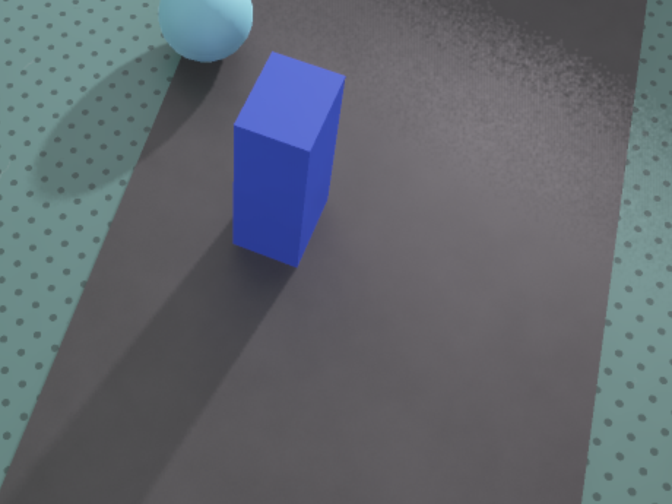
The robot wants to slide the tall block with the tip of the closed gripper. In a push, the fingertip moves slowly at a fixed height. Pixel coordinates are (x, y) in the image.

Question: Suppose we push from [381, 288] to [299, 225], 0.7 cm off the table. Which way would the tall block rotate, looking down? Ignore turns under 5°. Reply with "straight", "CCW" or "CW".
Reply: straight
